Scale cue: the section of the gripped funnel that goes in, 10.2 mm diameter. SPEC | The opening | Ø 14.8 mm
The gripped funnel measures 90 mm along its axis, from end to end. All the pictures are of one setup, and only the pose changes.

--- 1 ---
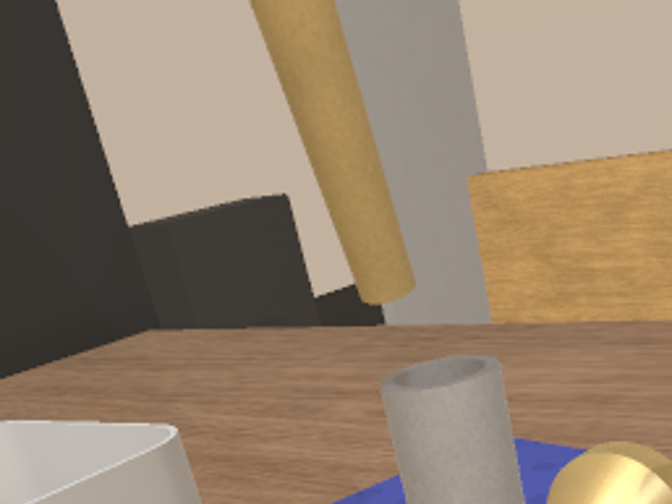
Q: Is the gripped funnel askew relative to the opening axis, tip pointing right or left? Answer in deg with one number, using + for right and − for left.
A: 5

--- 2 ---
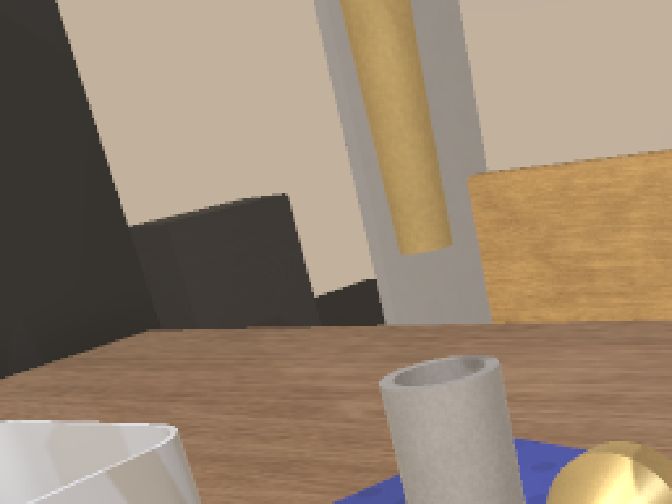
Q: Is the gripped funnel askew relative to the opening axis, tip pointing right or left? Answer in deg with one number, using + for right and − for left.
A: 0

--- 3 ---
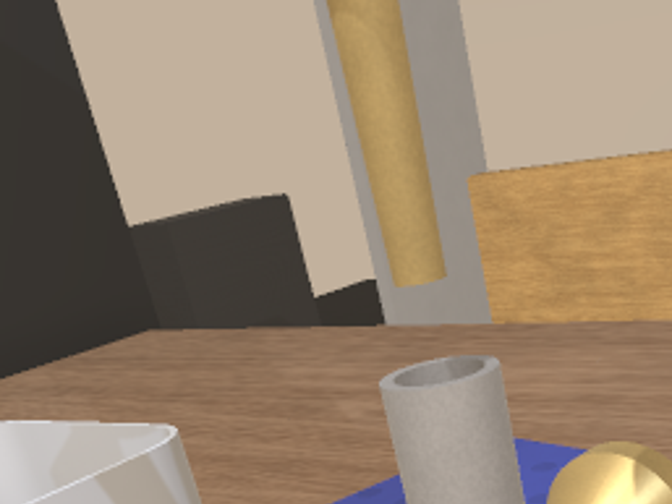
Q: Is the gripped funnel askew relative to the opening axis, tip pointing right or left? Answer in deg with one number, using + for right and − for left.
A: 0

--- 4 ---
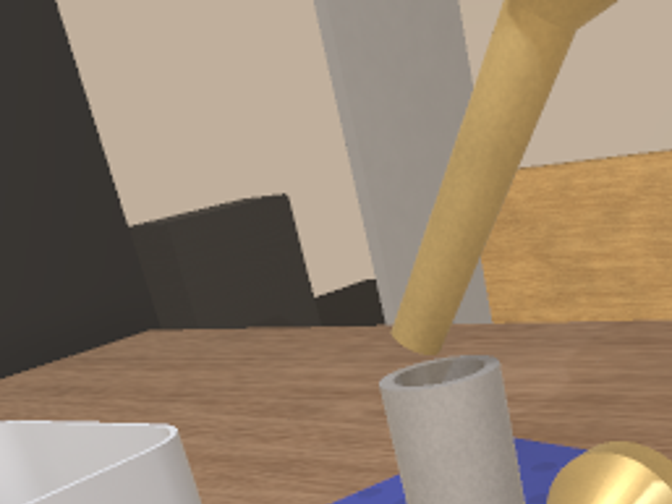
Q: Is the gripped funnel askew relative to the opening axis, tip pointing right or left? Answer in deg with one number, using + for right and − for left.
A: -31

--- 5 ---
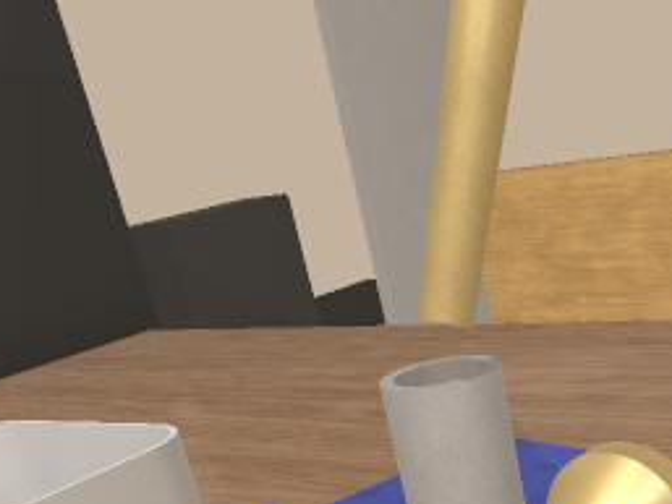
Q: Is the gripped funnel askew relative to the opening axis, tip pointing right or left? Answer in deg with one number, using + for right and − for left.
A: -20

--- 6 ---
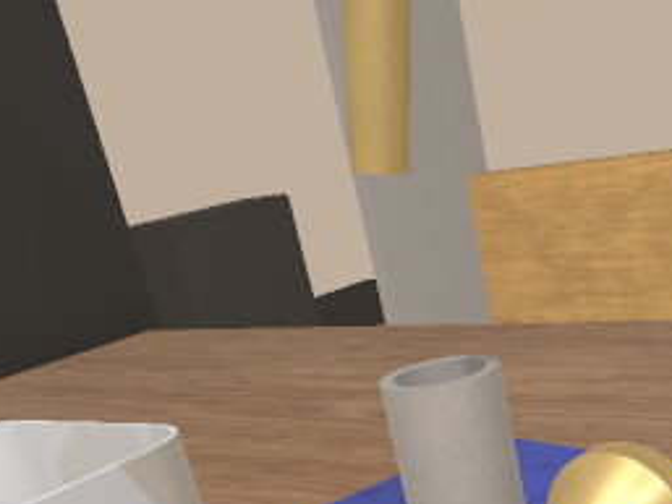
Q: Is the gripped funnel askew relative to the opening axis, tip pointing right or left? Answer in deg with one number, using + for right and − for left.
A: -12

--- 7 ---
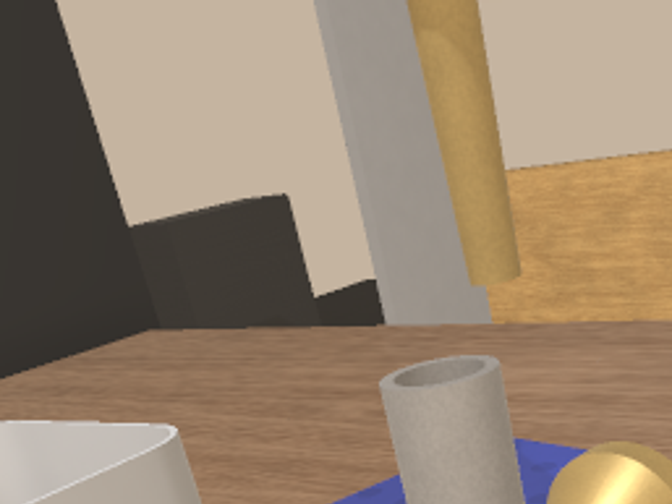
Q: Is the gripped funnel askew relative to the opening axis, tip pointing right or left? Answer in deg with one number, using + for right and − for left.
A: 1

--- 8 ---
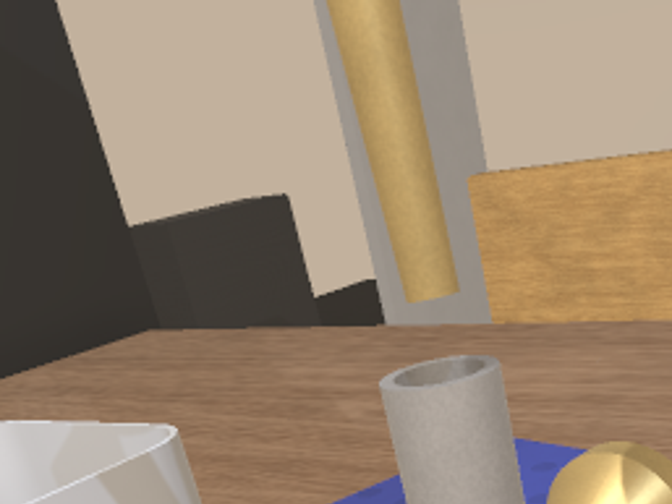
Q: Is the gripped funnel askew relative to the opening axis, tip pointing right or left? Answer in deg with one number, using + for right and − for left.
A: 2
